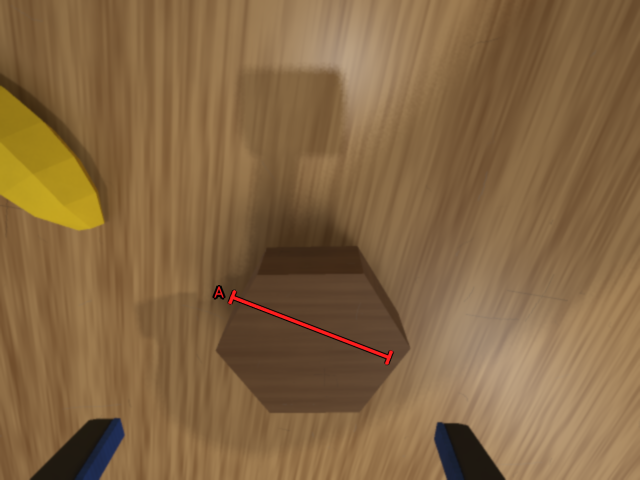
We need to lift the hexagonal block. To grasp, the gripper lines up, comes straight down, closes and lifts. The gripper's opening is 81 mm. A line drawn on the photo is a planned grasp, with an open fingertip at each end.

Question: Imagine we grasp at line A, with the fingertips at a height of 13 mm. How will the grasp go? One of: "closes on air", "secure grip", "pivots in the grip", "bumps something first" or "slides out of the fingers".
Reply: secure grip
